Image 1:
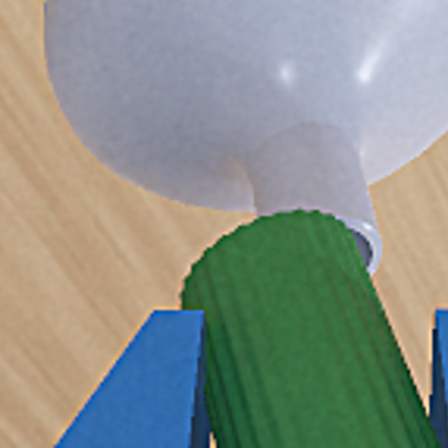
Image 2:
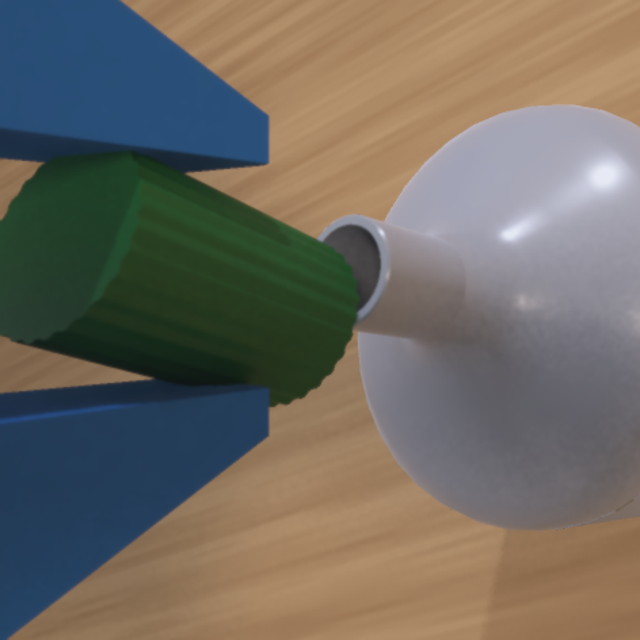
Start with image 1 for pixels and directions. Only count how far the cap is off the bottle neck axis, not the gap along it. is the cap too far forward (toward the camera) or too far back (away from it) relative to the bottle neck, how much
too far forward, 4 mm
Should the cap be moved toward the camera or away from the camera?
away from the camera
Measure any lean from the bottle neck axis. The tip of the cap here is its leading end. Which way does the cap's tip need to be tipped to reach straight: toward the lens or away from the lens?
Away from the lens, by 4°.
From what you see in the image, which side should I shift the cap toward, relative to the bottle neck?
The right
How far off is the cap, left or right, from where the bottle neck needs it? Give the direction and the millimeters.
6 mm left
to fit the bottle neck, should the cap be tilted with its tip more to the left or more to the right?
right
